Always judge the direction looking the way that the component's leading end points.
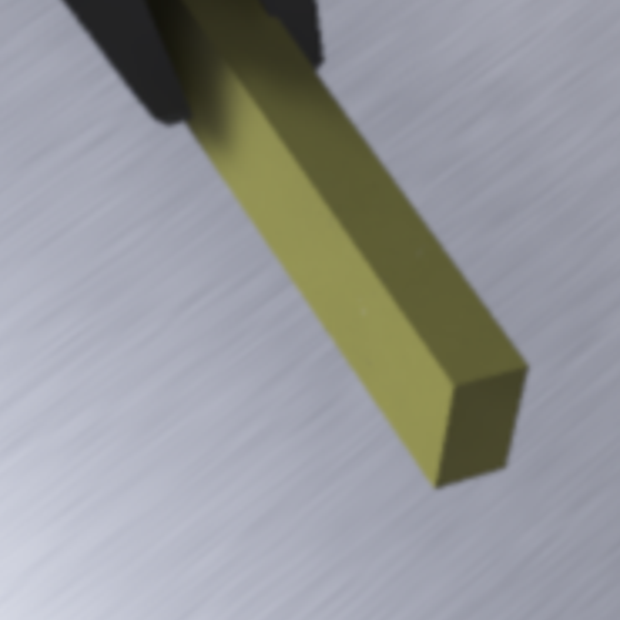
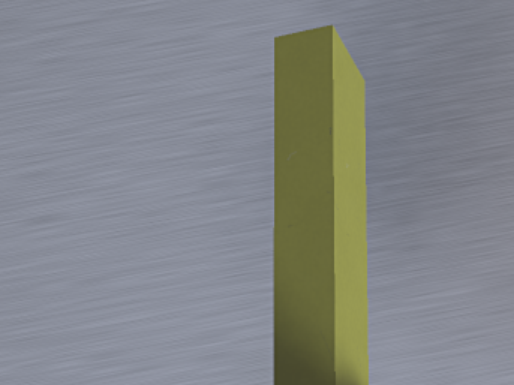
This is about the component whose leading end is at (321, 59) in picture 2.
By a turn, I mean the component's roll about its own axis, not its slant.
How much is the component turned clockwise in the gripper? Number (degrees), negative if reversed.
-16.8
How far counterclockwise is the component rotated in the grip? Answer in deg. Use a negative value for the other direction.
16.8
